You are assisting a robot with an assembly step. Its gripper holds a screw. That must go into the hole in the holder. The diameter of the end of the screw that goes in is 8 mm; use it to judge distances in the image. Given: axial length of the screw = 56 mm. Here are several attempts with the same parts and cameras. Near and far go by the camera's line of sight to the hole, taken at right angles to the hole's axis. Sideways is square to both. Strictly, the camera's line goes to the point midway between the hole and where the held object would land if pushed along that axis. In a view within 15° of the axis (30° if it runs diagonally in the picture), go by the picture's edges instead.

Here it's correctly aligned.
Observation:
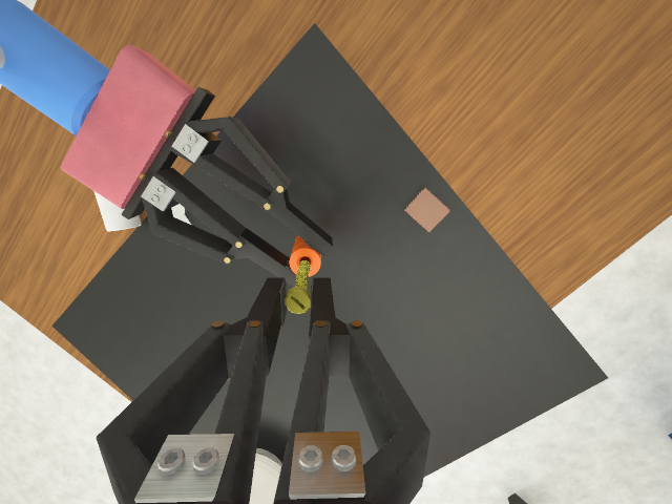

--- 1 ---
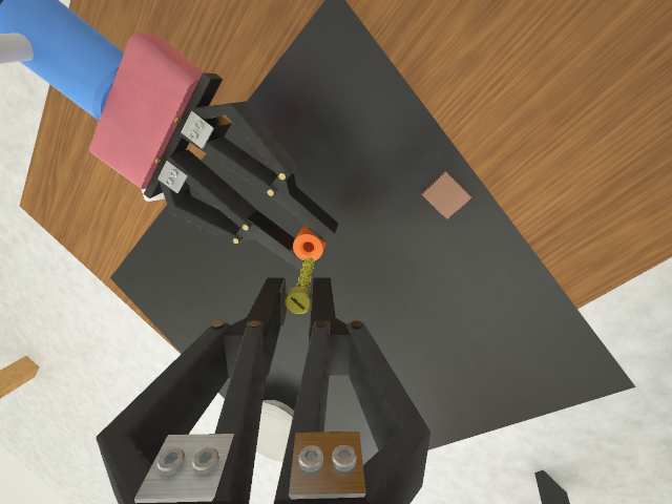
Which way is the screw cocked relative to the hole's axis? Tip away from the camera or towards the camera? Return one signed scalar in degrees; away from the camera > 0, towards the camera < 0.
6
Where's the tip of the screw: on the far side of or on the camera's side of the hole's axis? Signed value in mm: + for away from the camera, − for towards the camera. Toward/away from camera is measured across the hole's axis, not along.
1.7
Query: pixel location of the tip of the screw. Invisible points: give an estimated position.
(309, 261)
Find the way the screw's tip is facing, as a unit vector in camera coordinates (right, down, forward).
[0.03, -0.41, 0.91]
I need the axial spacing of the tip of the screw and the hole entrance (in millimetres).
13.7 mm

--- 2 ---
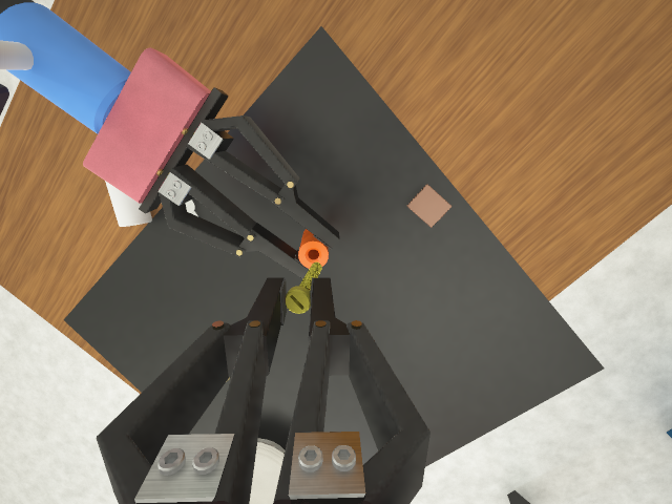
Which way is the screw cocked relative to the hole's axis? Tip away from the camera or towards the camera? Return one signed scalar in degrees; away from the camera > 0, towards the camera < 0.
0
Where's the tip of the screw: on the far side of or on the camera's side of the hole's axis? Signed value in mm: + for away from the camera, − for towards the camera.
2.1
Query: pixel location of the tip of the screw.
(316, 266)
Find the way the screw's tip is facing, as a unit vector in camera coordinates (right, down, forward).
[0.13, -0.32, 0.94]
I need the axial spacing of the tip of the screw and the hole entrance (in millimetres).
17.3 mm

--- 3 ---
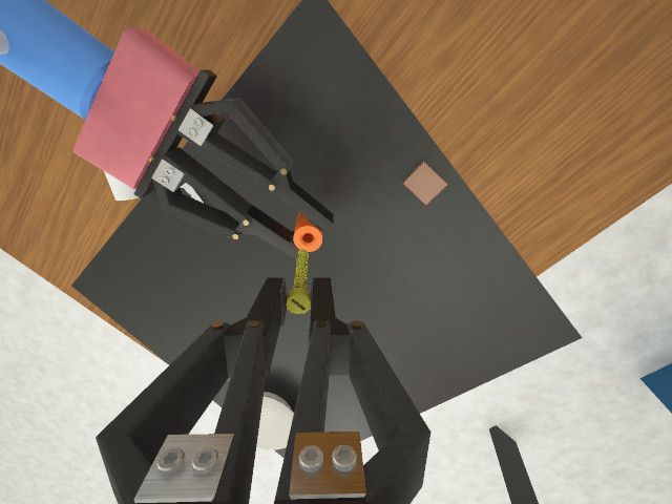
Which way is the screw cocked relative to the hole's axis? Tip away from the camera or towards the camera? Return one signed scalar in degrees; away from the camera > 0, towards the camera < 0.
-2
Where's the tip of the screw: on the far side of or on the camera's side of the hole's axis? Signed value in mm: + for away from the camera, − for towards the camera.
-2.3
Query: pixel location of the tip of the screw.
(303, 253)
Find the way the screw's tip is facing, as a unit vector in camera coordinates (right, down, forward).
[-0.05, -0.52, 0.85]
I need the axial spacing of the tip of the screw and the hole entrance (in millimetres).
28.1 mm

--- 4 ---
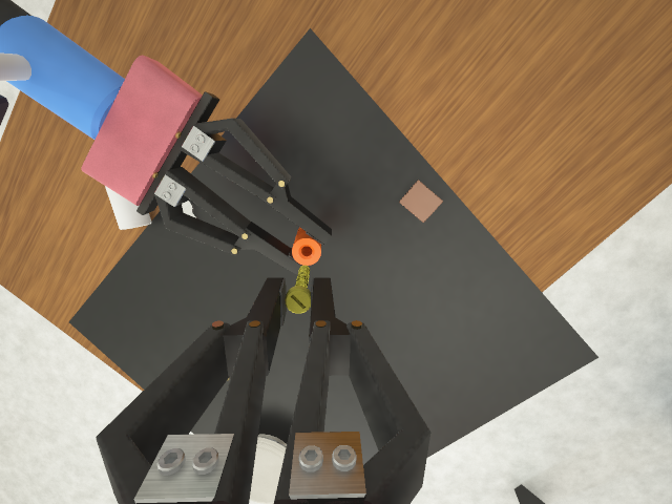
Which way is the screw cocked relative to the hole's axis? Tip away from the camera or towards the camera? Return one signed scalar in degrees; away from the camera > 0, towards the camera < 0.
4
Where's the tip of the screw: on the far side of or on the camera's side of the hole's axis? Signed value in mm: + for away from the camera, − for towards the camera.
4.7
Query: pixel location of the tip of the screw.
(304, 270)
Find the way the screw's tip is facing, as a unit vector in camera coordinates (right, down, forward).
[-0.04, -0.28, 0.96]
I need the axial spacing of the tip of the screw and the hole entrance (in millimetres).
24.6 mm

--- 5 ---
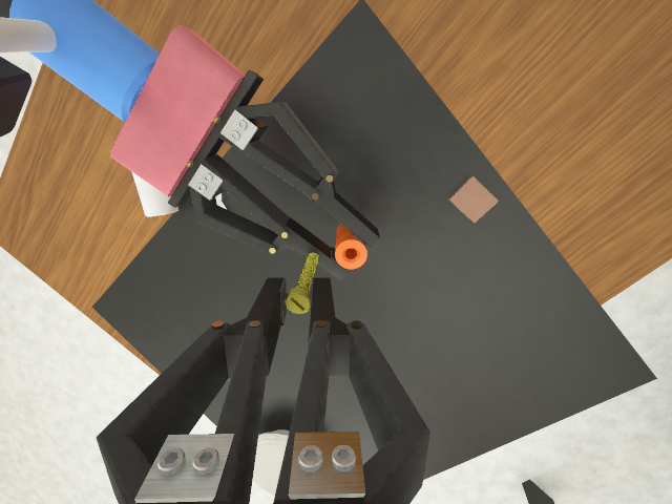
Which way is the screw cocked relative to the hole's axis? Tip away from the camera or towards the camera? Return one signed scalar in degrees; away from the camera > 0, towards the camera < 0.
-5
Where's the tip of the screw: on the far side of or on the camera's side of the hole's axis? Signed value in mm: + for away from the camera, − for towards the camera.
4.0
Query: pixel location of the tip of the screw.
(313, 257)
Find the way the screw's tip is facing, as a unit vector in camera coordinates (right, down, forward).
[0.09, -0.47, 0.88]
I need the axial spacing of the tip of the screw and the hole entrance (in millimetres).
0.9 mm
